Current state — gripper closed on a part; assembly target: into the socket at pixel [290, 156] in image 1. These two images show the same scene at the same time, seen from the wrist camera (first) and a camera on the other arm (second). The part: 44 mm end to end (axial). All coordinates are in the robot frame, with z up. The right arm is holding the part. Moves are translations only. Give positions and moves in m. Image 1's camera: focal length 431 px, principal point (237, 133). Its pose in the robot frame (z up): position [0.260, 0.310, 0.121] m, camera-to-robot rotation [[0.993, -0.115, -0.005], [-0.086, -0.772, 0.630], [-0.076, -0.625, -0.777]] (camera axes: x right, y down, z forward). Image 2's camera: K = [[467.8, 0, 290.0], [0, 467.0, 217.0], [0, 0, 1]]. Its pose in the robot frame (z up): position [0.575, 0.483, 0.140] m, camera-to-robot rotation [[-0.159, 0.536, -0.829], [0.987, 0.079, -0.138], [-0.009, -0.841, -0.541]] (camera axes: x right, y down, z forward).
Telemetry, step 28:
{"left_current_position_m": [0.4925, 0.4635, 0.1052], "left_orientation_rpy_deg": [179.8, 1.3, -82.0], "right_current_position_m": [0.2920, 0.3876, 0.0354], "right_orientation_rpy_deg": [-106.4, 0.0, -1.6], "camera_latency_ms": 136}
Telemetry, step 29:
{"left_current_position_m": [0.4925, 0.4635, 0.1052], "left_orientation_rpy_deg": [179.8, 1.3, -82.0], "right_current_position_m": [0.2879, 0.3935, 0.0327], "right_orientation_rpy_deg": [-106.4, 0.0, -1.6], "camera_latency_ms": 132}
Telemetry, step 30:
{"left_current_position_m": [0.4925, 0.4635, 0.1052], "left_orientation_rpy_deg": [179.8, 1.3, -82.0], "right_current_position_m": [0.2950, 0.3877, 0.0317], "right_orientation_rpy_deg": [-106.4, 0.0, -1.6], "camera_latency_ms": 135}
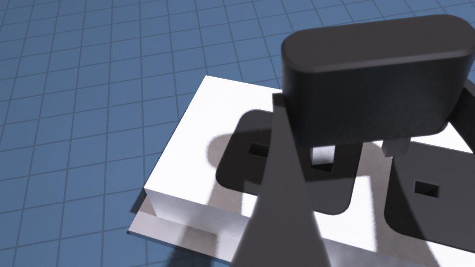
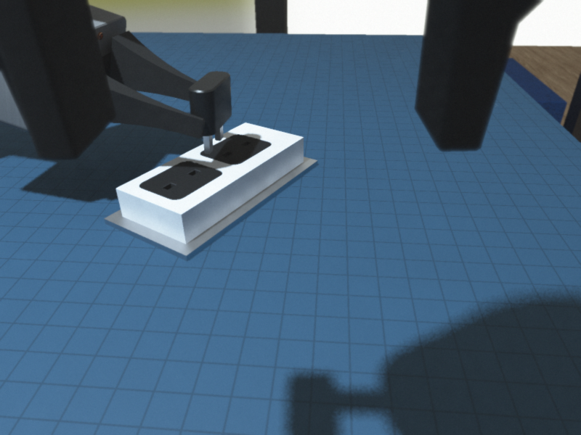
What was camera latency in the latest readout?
135 ms

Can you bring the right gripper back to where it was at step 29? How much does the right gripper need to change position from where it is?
[-0.0071, 0.0058, 0.0010]

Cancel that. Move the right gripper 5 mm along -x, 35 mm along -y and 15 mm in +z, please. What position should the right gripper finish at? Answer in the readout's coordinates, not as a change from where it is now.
[0.2900, 0.3527, 0.0467]
